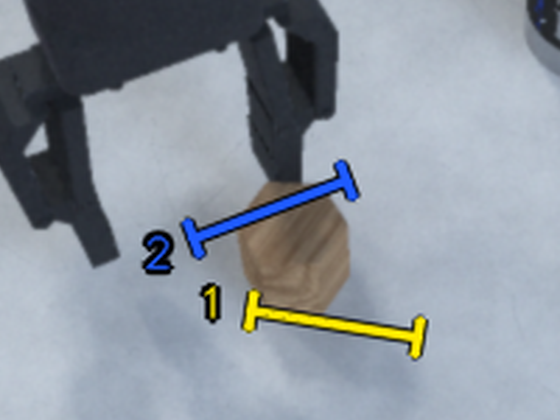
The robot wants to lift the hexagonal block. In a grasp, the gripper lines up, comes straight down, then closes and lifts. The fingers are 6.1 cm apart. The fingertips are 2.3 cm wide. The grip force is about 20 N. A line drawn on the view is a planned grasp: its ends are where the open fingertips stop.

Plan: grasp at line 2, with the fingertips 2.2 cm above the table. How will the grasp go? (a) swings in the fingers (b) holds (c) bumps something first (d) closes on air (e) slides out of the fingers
b
